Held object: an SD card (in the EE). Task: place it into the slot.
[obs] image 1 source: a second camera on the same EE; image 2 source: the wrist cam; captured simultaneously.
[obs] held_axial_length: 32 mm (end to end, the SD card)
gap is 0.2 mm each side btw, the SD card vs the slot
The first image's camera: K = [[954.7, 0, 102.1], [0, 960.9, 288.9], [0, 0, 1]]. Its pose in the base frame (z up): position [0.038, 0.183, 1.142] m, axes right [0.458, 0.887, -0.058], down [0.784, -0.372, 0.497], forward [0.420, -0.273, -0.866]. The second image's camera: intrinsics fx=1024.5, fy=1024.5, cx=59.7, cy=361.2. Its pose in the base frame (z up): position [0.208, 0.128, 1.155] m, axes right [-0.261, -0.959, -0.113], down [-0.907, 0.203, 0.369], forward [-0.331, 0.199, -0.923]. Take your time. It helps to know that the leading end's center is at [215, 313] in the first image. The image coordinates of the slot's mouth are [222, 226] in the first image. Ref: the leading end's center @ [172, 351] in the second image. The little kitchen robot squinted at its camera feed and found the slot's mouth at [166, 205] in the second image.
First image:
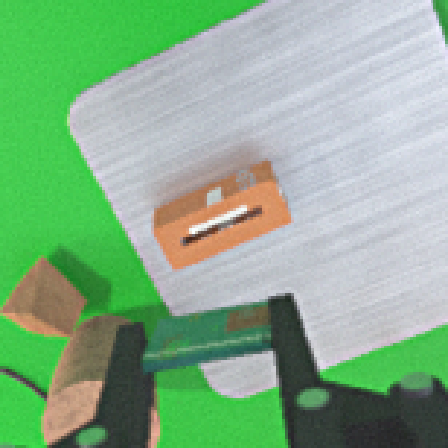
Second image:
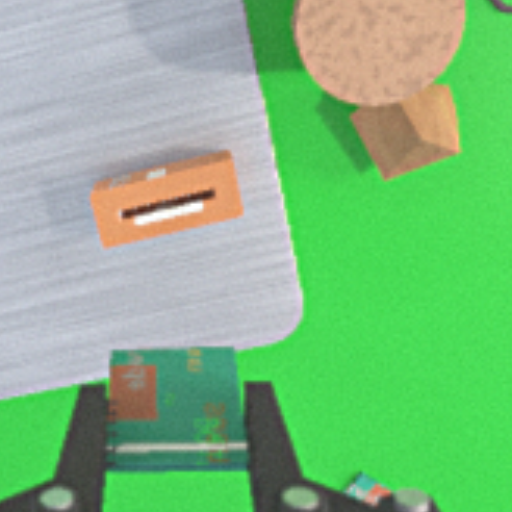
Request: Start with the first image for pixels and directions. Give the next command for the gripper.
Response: Swing the SD card's back end 4° to the right and 17° further from the camera, pivoting on its leading end. Roll it 12° anticlockwise, as seen from its back end. Shift the SD card 0.36 cm to the right and 1.31 cm further from the camera. Then slide it straight in.
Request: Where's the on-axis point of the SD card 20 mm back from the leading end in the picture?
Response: [209, 339]
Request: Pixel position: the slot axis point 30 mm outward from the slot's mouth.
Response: [227, 279]
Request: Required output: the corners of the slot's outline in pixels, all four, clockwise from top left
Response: [180, 240], [260, 205], [264, 213], [184, 246]
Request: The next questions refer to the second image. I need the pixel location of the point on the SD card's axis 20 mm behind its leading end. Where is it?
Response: [175, 420]
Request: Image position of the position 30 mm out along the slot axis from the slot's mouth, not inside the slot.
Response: [164, 235]
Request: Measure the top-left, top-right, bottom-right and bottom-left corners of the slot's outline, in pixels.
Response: [118, 211], [213, 188], [215, 198], [120, 220]
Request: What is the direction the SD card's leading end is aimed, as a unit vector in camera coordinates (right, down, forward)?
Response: [0.06, -0.63, 0.77]
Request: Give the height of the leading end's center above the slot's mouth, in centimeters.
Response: 6.75
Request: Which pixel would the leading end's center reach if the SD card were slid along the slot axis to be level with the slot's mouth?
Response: [175, 256]
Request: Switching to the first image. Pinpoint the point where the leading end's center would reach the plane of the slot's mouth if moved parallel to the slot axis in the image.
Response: [204, 185]
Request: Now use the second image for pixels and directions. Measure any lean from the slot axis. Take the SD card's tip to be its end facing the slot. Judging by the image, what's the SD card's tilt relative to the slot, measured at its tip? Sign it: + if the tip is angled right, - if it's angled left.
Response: -3°
